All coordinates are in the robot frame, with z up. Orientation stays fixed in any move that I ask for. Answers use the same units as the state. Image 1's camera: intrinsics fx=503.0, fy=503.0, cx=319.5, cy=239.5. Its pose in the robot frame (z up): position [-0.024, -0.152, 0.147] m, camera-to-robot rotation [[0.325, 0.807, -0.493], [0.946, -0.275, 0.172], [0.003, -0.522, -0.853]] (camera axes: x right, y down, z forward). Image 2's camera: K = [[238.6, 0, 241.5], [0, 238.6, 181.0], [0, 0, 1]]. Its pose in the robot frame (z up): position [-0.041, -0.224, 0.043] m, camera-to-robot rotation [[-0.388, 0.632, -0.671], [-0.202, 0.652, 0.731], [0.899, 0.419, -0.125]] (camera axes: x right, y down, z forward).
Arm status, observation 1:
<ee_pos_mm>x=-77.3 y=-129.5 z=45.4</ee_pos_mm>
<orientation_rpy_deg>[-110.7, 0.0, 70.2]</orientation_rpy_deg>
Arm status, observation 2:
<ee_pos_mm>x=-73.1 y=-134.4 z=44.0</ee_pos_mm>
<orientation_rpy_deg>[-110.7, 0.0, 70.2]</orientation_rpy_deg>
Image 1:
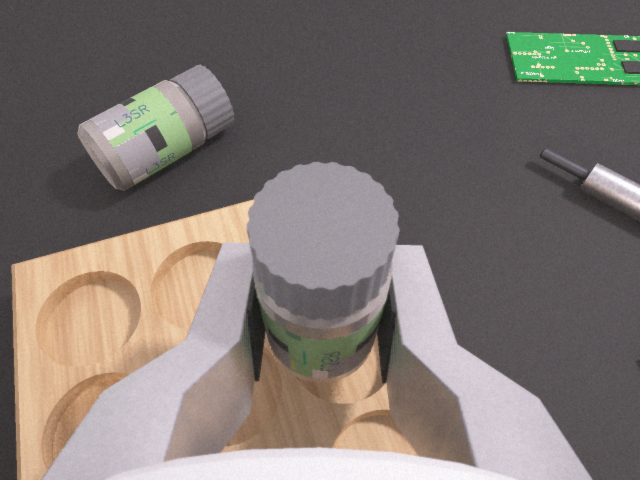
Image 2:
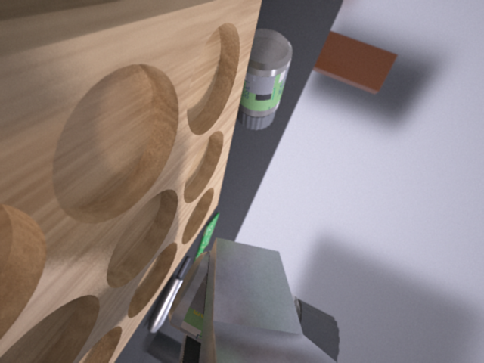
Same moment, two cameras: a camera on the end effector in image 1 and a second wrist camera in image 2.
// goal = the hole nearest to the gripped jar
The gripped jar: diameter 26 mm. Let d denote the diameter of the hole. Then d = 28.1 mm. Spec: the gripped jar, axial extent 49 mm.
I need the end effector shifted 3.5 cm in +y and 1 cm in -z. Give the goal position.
x=-73.1 y=-99.4 z=34.0
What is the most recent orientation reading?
[-110.7, 0.0, 70.2]
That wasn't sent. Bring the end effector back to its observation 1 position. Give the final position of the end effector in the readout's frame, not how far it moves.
x=-77.3 y=-129.5 z=45.4
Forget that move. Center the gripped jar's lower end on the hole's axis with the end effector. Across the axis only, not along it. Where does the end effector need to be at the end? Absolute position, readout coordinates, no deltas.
x=-71.0 y=-129.2 z=44.0
